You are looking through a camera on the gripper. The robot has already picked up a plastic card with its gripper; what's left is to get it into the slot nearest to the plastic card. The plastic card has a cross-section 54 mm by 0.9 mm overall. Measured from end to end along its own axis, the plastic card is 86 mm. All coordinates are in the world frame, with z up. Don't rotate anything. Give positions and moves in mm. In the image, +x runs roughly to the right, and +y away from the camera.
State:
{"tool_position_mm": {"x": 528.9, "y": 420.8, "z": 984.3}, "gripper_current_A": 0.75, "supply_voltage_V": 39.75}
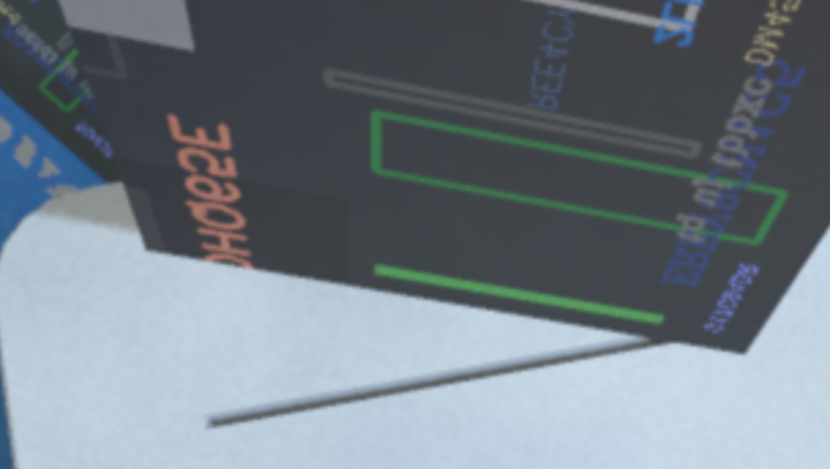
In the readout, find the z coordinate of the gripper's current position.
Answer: 984.3 mm
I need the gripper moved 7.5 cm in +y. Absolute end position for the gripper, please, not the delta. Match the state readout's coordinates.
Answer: {"x": 528.9, "y": 495.8, "z": 984.3}
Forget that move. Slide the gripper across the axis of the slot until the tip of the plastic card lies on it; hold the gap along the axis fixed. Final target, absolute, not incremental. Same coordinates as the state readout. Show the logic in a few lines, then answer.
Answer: Now at {"x": 528.9, "y": 420.8, "z": 984.3}
Move by {"x": -0.1, "y": -1.6, "z": 0.0}
x: 528.9 - 0.1 = 528.8
y: 420.8 - 1.6 = 419.2
z: 984.3 + 0.0 = 984.3
Answer: {"x": 528.8, "y": 419.2, "z": 984.3}
